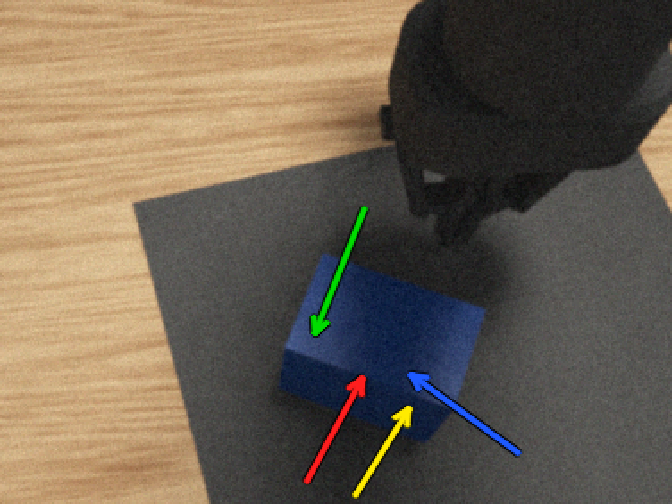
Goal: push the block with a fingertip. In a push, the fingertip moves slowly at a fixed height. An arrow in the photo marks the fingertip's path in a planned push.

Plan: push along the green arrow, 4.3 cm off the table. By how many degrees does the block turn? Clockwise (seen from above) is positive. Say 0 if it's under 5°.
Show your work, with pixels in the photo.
The push goes from [364, 208] to [315, 333].
In the photo, it goes mostly down.
The center of mass is at [376, 351]. Projected to the push's height, it's at [383, 334].
The push's line passes left of the center of mass.
Pushing down, left of the center of mass, turns it counterclockwise.
Answer: -42
